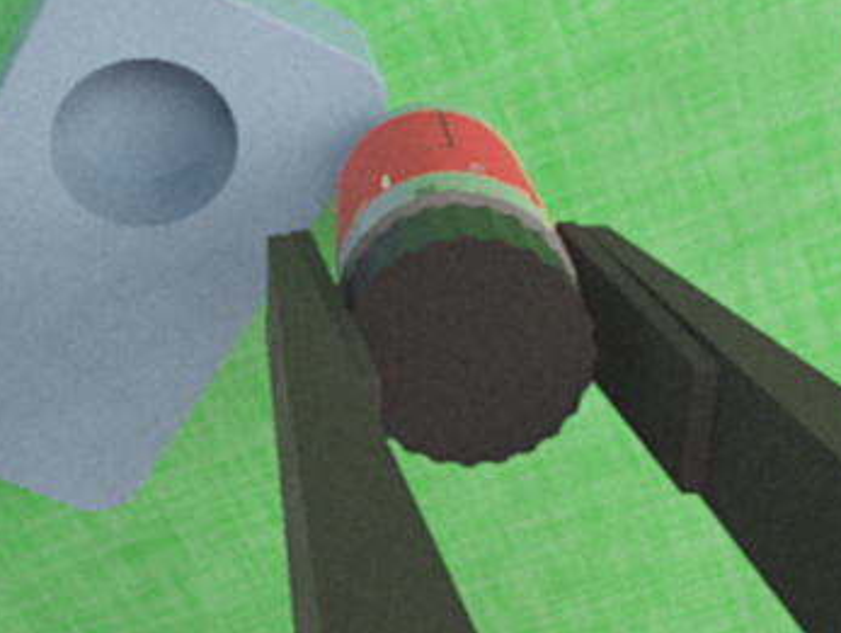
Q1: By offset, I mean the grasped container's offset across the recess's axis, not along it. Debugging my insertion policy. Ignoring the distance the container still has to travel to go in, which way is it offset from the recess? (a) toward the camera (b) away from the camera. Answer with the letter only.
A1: b

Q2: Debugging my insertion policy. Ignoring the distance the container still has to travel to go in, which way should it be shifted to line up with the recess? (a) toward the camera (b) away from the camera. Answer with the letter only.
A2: a

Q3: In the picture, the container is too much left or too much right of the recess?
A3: Too much right

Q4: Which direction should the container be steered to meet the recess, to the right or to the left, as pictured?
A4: It should be steered to the left.

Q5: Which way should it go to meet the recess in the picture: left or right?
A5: Left

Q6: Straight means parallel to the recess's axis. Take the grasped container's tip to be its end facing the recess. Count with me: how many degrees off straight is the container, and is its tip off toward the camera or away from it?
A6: 16 degrees, away from the camera.

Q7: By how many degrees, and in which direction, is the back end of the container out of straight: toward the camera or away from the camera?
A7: 16°, toward the camera

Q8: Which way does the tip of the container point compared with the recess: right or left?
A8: Right

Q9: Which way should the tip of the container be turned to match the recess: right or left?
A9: Left

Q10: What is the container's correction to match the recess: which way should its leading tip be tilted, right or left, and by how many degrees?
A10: Left, 5 degrees
